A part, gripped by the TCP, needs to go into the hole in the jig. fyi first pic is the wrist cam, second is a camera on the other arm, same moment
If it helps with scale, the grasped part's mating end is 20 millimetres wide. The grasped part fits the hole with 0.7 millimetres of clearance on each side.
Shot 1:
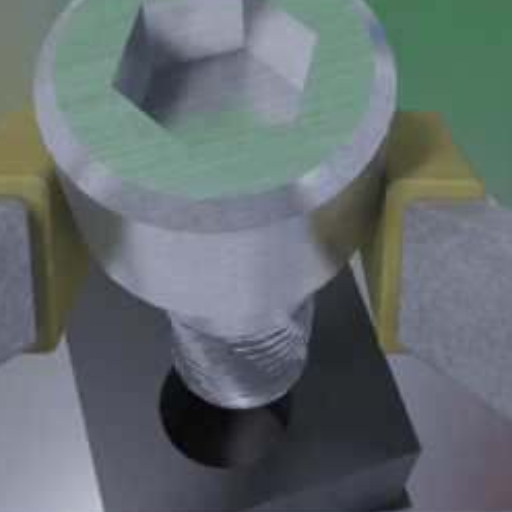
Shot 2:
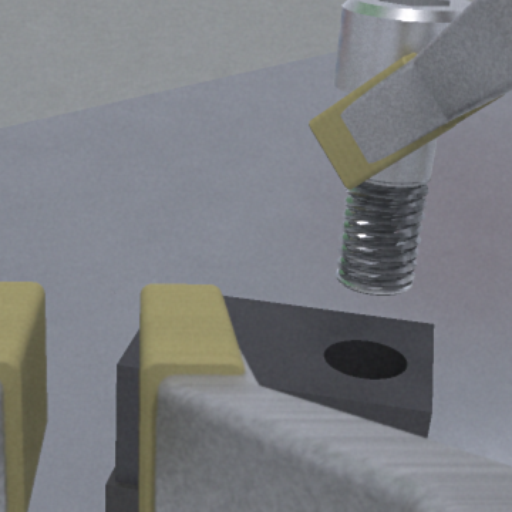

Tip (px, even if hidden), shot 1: [242, 344]
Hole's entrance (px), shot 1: [226, 400]
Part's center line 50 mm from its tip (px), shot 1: [225, 164]
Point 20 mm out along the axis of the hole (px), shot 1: [219, 357]
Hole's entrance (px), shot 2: [365, 359]
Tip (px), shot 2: [373, 280]
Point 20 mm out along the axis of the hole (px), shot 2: [375, 288]
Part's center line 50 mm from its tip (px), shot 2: [402, 79]
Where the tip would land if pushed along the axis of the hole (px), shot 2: [363, 352]
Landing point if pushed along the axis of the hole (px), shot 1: [246, 389]

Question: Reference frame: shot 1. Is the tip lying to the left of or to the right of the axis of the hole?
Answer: Right

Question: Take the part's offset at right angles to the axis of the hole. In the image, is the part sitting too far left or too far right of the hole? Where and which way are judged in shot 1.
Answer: Right

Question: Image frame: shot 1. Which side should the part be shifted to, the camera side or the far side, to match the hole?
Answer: The camera side, 1 mm.

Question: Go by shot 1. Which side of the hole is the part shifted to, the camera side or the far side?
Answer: The far side, 1 mm.

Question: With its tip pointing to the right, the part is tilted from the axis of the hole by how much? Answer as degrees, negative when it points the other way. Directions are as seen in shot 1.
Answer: 0
